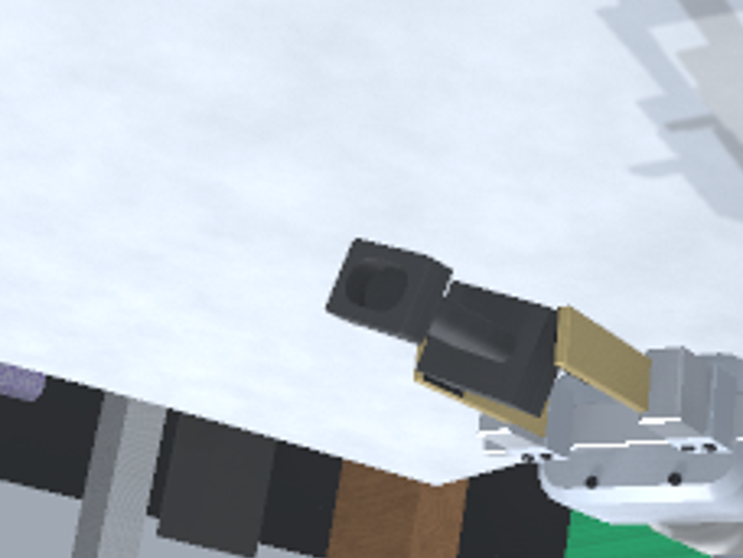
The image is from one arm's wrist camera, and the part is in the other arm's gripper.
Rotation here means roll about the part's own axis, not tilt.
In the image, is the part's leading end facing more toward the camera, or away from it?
toward
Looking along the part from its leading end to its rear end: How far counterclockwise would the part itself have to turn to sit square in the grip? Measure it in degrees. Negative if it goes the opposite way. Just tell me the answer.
21.0
